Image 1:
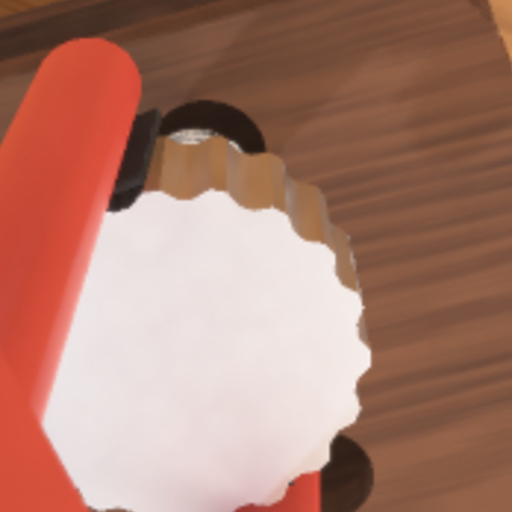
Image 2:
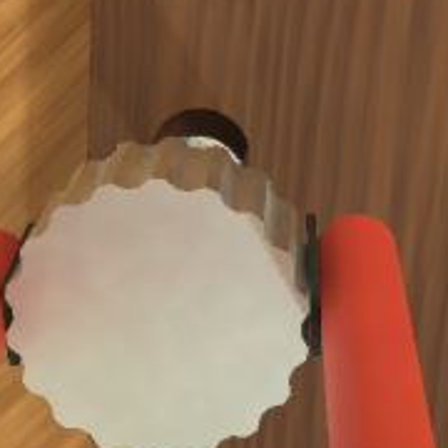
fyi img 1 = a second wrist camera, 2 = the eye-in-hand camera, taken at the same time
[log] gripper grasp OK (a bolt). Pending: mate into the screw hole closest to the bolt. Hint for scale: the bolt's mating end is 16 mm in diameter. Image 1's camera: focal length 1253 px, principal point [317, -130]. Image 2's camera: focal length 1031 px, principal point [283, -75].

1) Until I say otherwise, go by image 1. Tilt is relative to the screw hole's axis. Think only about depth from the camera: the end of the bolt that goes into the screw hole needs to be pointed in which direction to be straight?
Toward the camera
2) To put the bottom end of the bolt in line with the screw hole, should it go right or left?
right
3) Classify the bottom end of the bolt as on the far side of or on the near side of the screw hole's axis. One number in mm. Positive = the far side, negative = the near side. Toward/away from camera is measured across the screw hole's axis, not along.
0.5
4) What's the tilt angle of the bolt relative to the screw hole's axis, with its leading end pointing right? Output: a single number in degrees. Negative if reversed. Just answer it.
-3
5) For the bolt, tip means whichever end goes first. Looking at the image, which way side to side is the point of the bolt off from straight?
Left
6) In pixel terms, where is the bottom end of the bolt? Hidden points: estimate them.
[195, 180]
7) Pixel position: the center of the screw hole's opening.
[206, 155]
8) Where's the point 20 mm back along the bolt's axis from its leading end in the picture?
[191, 252]
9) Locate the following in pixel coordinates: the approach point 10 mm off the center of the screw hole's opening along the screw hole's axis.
[200, 191]
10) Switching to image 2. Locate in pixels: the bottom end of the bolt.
[197, 178]
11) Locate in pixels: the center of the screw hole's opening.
[200, 153]
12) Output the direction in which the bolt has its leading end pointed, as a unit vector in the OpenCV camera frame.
[0.04, -0.18, 0.98]
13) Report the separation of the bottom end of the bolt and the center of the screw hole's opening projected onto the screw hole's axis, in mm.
6.5
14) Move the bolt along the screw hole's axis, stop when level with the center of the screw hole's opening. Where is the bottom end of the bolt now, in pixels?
[199, 159]
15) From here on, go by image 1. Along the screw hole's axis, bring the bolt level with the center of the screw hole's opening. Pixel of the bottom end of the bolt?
[199, 157]
